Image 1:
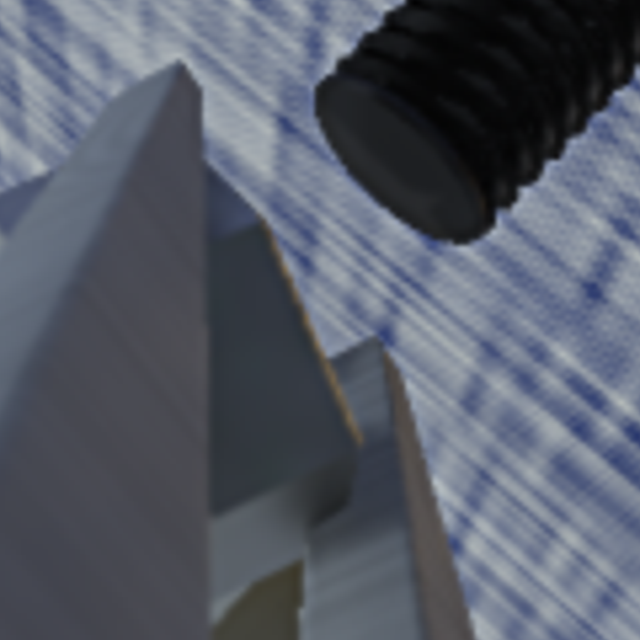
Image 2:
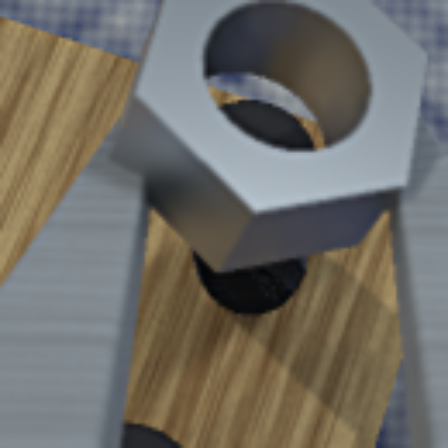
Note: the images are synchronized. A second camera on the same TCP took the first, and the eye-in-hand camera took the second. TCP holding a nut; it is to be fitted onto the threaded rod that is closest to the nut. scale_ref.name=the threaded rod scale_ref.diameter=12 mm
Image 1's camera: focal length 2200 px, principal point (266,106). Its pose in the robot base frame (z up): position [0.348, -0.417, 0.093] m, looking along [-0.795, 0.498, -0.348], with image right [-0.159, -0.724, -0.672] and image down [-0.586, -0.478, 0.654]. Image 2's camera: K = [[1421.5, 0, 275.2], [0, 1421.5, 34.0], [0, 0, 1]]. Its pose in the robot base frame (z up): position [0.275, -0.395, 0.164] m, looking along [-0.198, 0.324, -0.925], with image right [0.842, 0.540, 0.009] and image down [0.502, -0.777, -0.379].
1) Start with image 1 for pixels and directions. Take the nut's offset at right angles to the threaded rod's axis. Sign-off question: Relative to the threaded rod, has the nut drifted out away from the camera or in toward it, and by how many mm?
In toward the camera, 1.8 mm
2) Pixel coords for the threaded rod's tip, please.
(393,166)
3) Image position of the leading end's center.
(259,326)
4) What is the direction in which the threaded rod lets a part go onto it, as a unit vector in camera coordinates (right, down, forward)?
[0.67, -0.65, 0.35]
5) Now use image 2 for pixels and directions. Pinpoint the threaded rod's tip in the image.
(248,164)
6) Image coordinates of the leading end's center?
(248,143)
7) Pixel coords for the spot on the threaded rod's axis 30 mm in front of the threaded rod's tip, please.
(243,24)
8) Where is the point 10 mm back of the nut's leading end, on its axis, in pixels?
(287,74)
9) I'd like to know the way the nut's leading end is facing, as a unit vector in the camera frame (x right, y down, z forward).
[-0.29, 0.53, 0.80]
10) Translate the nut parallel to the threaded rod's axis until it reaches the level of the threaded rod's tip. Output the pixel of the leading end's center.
(249,187)
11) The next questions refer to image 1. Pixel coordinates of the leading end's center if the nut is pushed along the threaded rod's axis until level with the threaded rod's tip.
(413,168)
